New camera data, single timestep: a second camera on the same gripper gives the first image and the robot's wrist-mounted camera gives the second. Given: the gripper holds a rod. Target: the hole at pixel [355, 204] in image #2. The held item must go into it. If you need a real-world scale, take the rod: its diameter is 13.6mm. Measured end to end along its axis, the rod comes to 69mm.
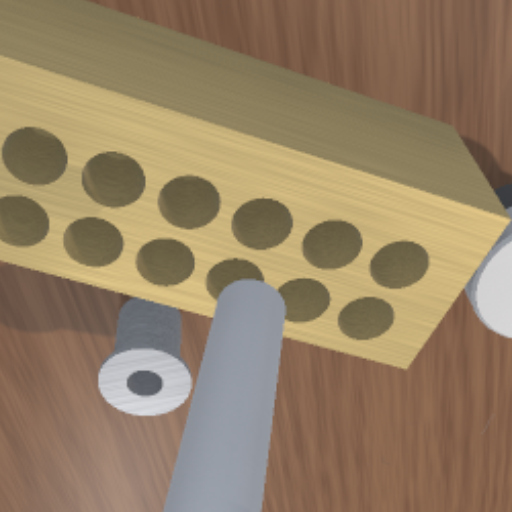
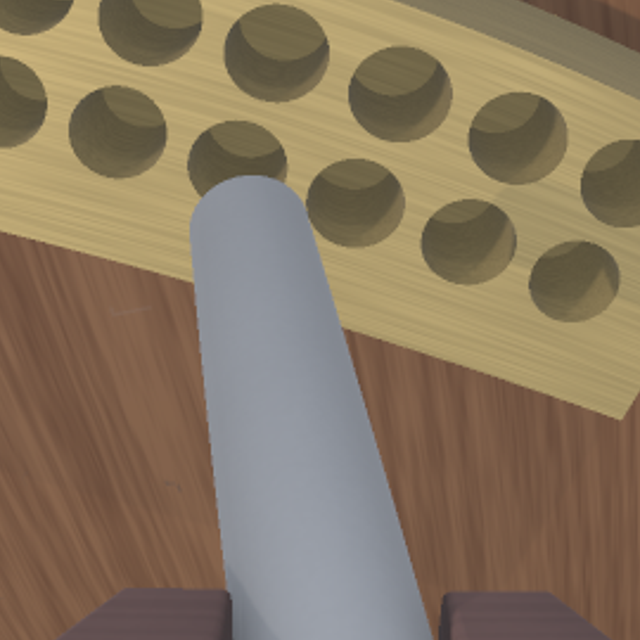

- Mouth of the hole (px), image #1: [189, 202]
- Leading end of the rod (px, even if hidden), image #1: [251, 304]
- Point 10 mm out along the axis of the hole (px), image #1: [188, 227]
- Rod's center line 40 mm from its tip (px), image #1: [223, 453]
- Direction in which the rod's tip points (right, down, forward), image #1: [0.17, -0.52, 0.84]
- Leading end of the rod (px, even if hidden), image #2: [248, 224]
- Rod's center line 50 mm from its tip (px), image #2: [309, 529]
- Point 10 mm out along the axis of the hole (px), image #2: [356, 233]
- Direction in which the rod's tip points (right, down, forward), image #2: [-0.16, -0.72, 0.67]
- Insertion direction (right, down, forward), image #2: [0.01, -0.68, 0.73]
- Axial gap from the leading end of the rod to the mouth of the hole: 2.5 cm
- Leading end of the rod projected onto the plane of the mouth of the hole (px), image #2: [263, 149]
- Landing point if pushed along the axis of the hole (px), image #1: [245, 233]
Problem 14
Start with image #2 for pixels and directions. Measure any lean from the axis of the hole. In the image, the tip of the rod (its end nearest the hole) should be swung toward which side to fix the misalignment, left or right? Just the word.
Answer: right
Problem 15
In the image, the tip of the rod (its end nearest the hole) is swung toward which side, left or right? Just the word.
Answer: left
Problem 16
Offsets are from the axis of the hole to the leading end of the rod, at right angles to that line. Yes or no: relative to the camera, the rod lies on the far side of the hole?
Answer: No
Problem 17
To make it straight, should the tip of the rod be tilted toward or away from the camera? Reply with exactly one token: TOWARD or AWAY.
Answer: AWAY
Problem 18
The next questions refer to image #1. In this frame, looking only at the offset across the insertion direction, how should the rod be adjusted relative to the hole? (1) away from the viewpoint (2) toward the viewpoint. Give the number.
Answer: 2
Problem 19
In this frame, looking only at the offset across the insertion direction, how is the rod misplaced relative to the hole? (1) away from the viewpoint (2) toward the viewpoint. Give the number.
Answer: 1
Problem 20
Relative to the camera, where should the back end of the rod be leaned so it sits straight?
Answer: Away from the camera
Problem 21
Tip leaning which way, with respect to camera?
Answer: Away from the camera.
